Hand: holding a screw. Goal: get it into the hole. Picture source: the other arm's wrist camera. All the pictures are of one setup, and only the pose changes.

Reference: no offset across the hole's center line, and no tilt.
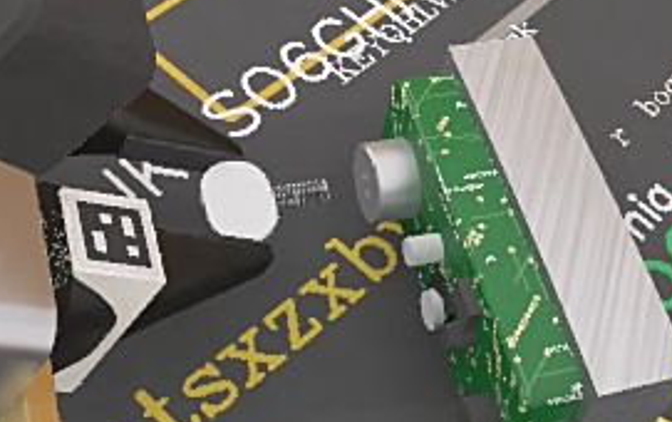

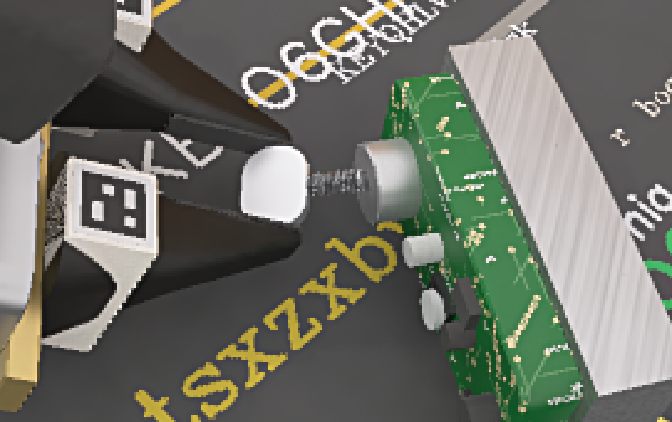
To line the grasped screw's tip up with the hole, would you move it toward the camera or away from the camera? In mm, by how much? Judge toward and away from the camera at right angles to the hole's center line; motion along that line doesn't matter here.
away, 1.3 mm
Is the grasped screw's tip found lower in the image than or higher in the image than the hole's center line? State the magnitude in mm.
higher, 1.0 mm
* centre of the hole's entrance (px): [365, 184]

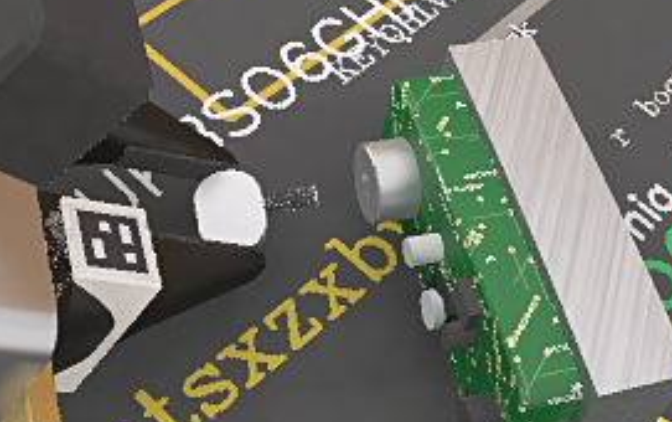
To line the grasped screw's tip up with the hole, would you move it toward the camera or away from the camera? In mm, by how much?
toward, 6.6 mm
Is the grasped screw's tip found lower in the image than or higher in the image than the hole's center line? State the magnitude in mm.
lower, 0.8 mm
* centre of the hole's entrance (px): [365, 184]
